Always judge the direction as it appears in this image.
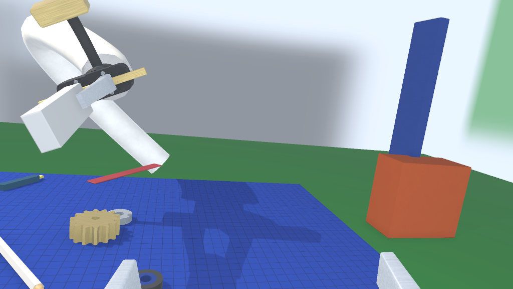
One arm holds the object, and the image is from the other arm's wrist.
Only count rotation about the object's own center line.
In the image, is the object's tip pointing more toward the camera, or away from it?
Toward
